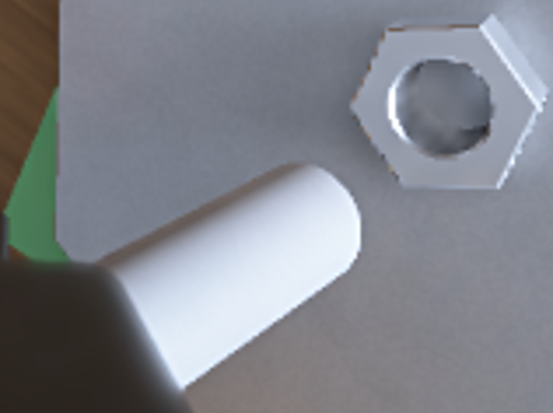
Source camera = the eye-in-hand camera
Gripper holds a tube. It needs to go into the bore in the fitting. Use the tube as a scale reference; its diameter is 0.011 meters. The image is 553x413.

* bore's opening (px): (441, 107)
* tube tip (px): (304, 222)
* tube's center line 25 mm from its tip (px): (165, 307)
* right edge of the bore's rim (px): (491, 112)
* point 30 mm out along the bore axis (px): (388, 163)
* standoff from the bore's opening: 54 mm
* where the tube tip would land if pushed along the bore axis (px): (422, 106)
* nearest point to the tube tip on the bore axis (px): (329, 225)
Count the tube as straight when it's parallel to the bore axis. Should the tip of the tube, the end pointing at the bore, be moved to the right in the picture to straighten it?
No
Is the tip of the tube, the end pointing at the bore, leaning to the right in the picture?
Yes
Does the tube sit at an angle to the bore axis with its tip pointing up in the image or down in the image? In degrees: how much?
up, 1°
